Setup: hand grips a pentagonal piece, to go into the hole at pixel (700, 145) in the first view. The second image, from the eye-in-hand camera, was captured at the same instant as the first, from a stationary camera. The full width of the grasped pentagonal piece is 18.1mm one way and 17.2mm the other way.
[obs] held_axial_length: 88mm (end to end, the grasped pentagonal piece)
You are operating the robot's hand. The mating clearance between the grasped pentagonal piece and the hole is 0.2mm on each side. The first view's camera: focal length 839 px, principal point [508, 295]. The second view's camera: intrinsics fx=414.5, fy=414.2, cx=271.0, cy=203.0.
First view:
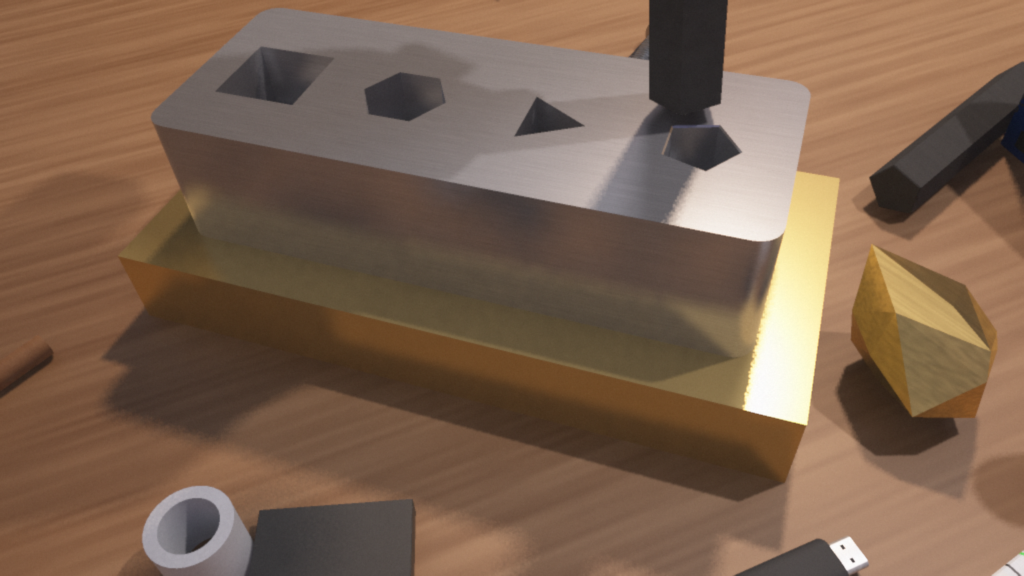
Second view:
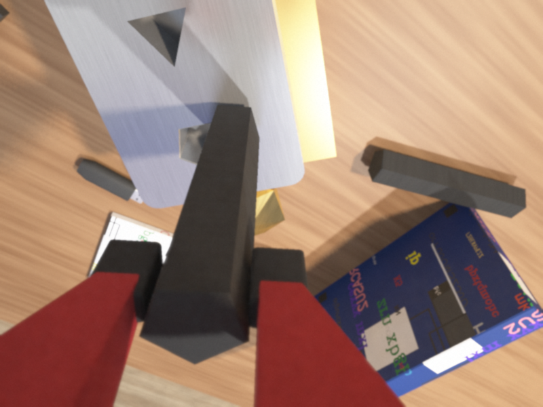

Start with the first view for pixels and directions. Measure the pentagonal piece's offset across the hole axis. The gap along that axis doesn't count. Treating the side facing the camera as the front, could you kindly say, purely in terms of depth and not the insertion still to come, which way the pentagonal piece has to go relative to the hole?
Toward the front

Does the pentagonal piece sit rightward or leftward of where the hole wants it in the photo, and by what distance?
Leftward, 5 mm

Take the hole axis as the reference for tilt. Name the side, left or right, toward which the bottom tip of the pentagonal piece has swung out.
right

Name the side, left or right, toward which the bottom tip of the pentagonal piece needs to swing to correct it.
left

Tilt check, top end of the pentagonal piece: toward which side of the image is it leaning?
Left

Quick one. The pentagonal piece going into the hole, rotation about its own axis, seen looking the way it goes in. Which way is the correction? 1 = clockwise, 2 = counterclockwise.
2

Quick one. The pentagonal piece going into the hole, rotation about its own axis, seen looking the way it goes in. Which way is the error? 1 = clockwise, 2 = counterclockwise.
1
